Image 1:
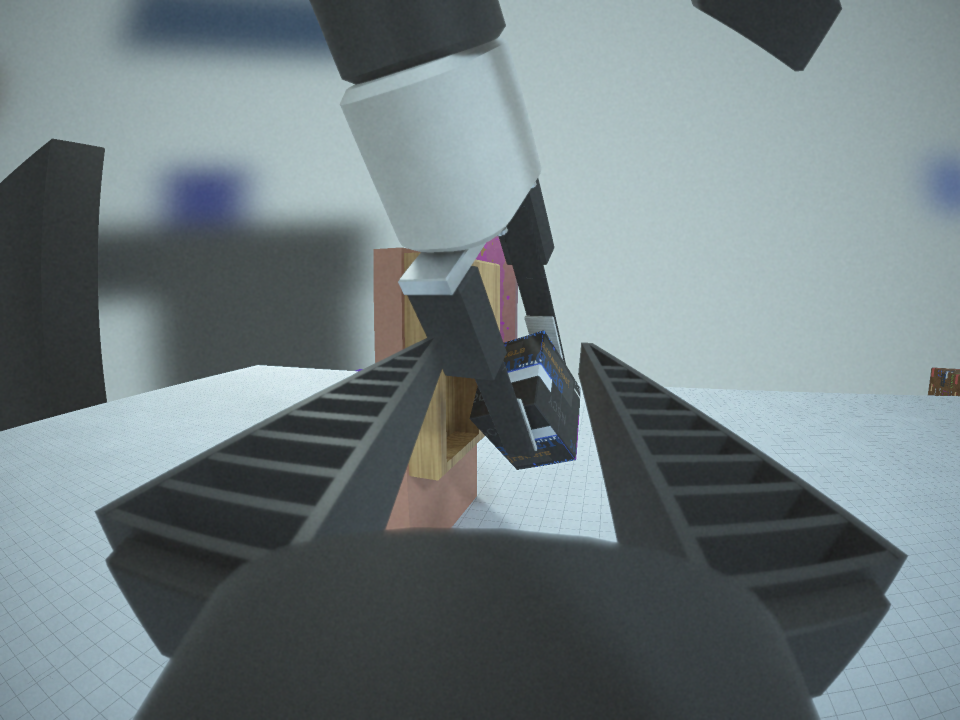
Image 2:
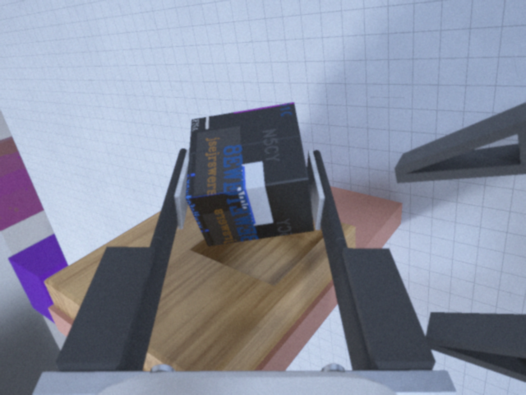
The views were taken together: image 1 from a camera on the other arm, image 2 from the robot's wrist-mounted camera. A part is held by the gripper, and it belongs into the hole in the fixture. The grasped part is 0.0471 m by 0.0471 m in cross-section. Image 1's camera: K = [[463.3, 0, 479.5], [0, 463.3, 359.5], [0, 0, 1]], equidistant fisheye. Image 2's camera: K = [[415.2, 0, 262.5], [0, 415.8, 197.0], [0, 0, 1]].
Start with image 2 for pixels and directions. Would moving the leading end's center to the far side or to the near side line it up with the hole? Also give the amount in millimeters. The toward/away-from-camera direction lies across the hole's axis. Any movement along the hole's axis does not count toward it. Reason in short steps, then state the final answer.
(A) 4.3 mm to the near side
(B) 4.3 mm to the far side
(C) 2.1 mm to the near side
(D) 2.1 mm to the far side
Image 2: leading end at (257,198), hole at (262,238)
Image 1: leading end at (501,409), hole at (464,401)
Let g be the gap along the axis, d the offset away from image 2's camera, and s the offset to the right in image 2
s ≈ -0.1 mm
In image 2 it looks 18.6 mm out along the axis: 0.83 g + 0.56 d = 18.6
In image 1 it looks 2.3 mm across the axis (down is positive): 0.56 d + 0.83 s = 2.3
Solving: g = 19.5 mm, d = 4.3 mm
Final answer: A
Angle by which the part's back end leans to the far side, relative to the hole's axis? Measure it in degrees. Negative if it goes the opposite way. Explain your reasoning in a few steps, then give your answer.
If it were straight, the part would be seen about 61° from end-on
It's seen about 41° from end-on
Its back end leans 61 - 41 = 20° to the near side, so its leading end points to the far side
Final answer: -20
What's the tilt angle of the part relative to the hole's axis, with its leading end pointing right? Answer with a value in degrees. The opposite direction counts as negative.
+5
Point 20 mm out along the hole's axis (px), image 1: (500,404)
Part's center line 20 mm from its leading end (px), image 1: (535,401)
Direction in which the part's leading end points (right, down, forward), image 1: [-0.84, 0.25, 0.49]
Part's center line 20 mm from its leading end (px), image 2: (250,169)
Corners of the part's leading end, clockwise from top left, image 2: (211,171), (300,157), (313,231), (209,246)
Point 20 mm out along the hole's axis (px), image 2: (258,202)
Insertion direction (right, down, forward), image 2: [0.10, 0.87, 0.48]
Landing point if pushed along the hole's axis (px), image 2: (261,233)
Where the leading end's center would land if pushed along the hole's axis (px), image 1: (466,406)
